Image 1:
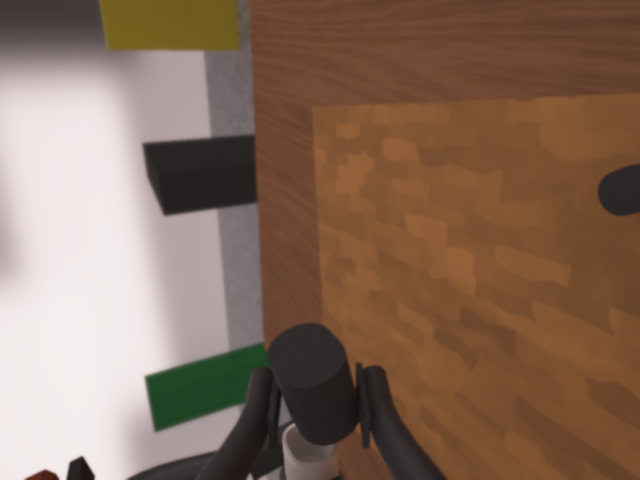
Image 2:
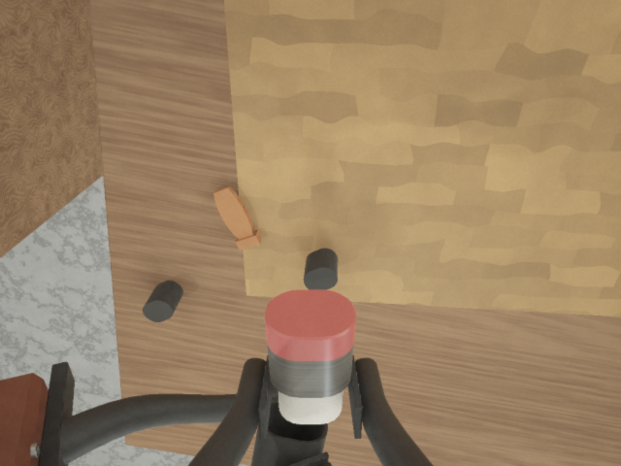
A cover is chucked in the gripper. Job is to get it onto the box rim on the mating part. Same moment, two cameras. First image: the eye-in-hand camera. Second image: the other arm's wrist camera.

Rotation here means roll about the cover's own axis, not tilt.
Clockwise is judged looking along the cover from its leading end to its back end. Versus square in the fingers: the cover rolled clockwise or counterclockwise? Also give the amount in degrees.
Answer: clockwise, 28.8°
